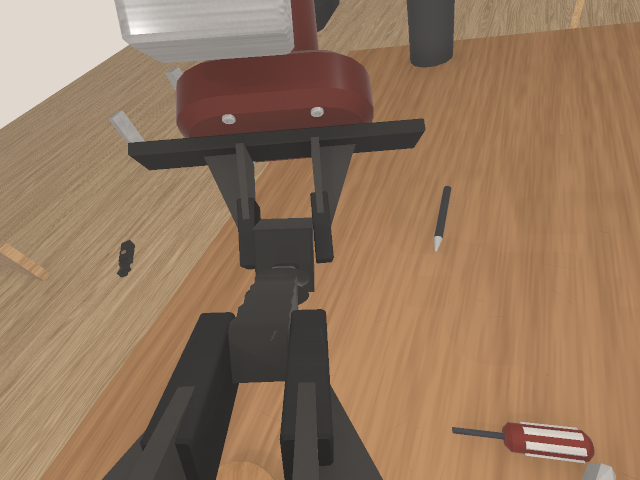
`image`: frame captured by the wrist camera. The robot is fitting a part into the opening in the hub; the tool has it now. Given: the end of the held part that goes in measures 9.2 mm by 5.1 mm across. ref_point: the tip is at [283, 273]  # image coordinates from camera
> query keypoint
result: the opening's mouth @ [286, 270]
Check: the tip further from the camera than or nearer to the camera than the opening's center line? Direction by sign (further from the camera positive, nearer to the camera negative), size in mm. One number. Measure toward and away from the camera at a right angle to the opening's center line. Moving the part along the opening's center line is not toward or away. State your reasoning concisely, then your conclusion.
Tip at [283, 273], opening at [286, 270]
Gap along the axis ≈ 9.3 mm
Pushed straight in, it lands at [285, 264]
Its miss has a component of 5.4 px nearer to the camera
Scale that way ≈ 2.53 px/mm
Offset = 5.4 / 2.53 = 2.1 mm
Answer: -2.1
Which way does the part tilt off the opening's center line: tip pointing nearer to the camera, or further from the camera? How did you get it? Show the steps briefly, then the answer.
Tip at [283, 273]
50 mm back along its center line: [262, 344]
If it were straight, that would be at [261, 355]
The difference has a component of 11.0 px nearer to the camera
At about 4.38 px/mm, that's 11.0 / 4.38 = 2.5 mm
Its rear end leans asin(2.5 / 50) = 3° that way, so its tip points further from the camera
Answer: further
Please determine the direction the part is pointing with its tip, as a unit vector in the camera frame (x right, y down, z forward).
[-0.02, -0.19, 0.98]
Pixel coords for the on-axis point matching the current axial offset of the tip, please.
[284, 279]
